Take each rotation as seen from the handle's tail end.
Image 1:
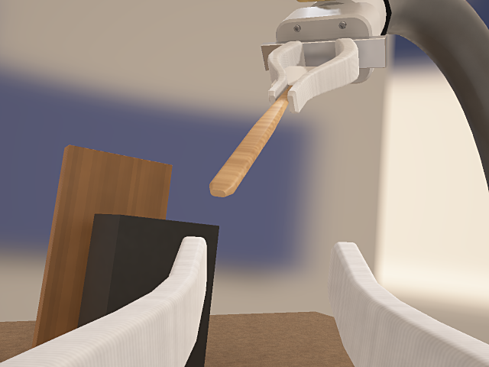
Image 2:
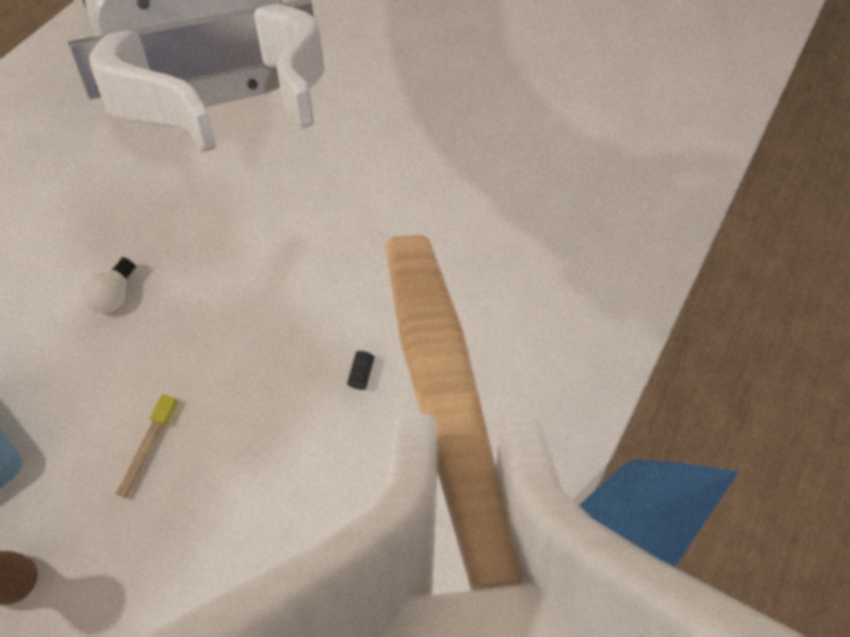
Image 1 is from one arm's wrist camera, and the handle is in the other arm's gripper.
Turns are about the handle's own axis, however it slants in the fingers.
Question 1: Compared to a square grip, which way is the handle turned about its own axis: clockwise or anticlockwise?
anticlockwise

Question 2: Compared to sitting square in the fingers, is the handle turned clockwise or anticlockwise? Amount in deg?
4° anticlockwise
